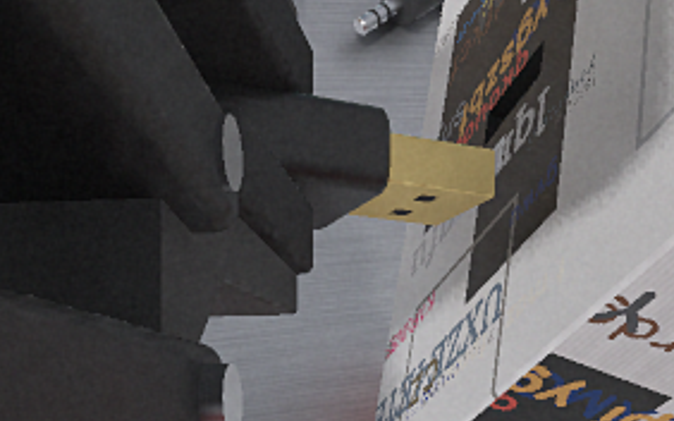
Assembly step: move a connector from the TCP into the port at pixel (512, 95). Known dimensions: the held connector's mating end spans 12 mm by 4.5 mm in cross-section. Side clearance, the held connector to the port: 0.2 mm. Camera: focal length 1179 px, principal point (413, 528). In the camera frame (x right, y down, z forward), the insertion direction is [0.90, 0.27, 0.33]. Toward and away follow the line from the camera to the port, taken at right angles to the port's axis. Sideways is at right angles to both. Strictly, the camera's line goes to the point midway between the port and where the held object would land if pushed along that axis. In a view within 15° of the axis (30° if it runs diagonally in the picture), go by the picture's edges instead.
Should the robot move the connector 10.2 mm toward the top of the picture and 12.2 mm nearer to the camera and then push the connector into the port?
No. That move goes the wrong way. Swing the connector's back end 11° toward the top of the picture and 13° further from the camera, pivoting on its tip. Turn it 18° anticlockwise, as seen from its back end. Move the connector 10.2 mm toward the top of the picture and 12.2 mm further from the camera. Then guide it straight in.
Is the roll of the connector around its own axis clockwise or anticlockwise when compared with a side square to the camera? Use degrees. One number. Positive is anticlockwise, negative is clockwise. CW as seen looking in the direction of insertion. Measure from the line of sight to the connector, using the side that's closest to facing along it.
18
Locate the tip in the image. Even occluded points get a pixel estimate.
(465, 189)
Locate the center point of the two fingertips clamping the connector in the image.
(185, 165)
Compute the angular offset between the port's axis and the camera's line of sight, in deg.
73°
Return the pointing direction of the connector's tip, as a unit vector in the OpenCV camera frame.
[0.90, 0.00, 0.45]
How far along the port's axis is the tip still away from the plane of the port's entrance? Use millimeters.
4.6 mm
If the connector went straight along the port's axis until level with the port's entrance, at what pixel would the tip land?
(506, 206)
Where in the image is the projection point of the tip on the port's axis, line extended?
(474, 78)
